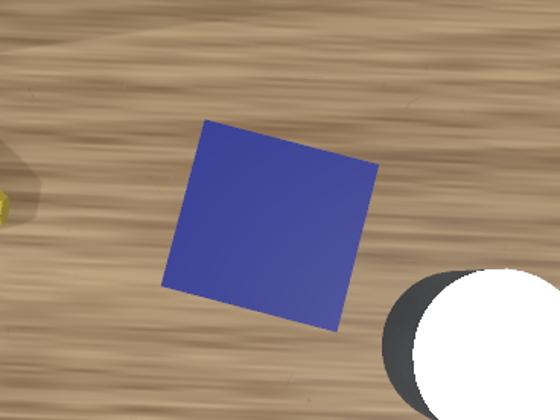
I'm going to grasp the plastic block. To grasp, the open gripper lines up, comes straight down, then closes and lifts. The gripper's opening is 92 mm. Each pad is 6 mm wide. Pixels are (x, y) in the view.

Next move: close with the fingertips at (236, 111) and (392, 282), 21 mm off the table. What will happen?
It slips out as the fingers close.
